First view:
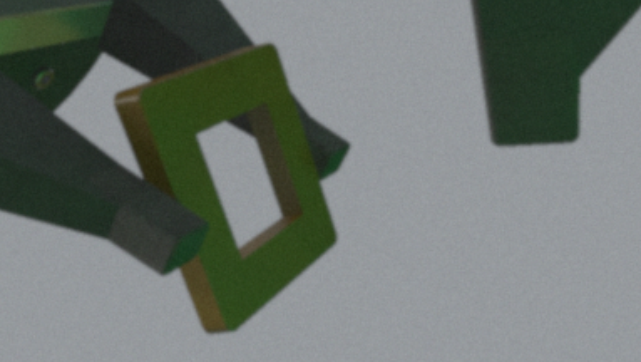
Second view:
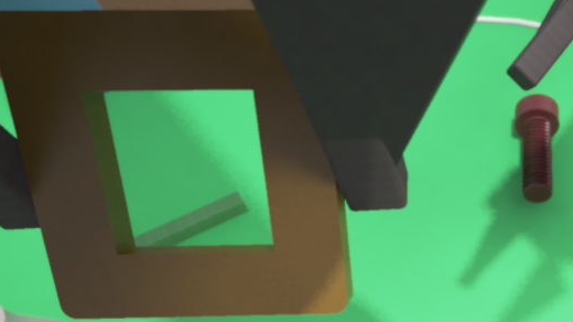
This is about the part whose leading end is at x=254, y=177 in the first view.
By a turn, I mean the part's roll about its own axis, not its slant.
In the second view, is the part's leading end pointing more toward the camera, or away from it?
away
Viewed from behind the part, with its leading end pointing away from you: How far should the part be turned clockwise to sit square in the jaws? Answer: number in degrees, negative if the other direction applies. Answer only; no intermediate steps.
-2
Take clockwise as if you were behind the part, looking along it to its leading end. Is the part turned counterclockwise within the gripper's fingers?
no
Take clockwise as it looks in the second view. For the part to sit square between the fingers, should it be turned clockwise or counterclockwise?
counterclockwise
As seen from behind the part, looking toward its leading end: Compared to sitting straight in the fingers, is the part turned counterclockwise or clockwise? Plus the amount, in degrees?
clockwise, 2°
